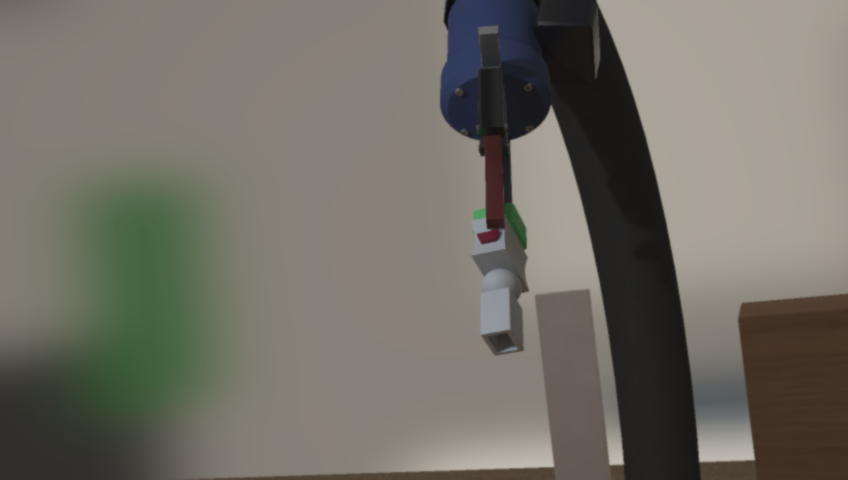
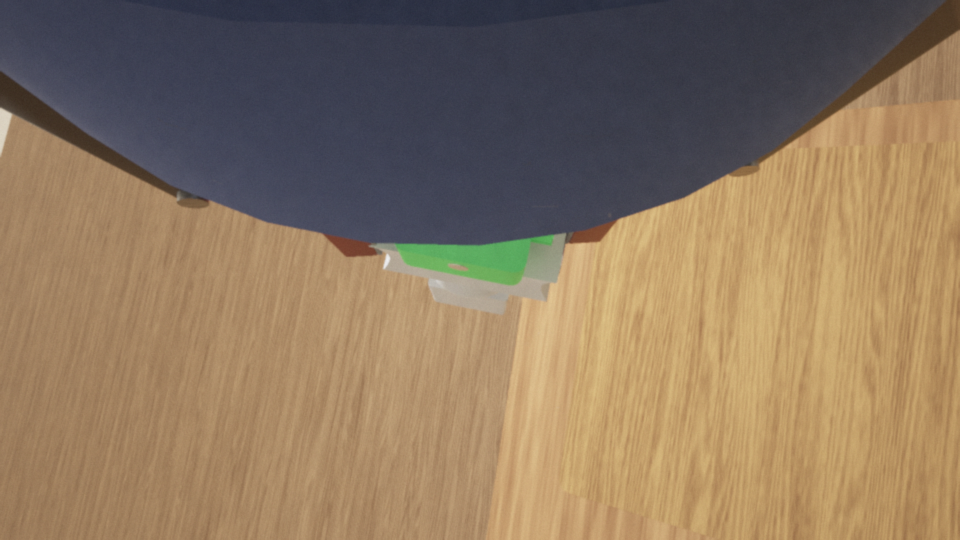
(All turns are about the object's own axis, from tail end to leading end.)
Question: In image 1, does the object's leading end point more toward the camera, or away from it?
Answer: Toward

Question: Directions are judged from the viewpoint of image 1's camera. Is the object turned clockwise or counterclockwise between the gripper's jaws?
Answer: Counterclockwise
